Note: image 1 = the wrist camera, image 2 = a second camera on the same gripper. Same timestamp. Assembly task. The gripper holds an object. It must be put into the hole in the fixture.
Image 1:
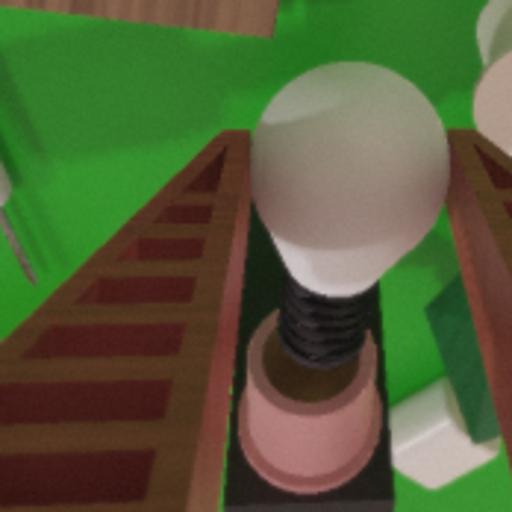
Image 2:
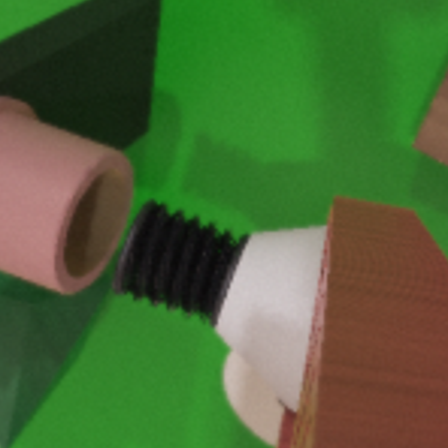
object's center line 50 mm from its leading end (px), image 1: x=360, y=101
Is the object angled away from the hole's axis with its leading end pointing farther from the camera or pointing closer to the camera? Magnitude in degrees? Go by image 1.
closer, 10 deg
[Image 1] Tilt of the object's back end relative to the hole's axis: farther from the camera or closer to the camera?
farther
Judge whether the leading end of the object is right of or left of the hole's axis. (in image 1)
right
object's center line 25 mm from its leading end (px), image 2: x=281, y=299
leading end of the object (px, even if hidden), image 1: x=320, y=333
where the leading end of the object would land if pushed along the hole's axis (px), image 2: x=95, y=231
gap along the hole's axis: 6 mm
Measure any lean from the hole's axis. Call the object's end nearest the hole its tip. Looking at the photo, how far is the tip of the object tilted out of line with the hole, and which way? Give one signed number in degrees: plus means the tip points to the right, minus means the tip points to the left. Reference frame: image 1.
-6°
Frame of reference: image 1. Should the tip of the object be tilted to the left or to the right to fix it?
The tip should be tilted to the right.
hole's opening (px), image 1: x=311, y=354
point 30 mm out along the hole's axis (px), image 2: x=273, y=289
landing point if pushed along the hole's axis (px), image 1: x=320, y=354
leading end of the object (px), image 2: x=131, y=245
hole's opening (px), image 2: x=96, y=223
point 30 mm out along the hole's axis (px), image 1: x=314, y=245
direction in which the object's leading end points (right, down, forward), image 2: [-0.92, -0.34, -0.16]
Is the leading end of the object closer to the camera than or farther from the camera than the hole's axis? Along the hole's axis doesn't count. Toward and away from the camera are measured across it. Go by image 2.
farther
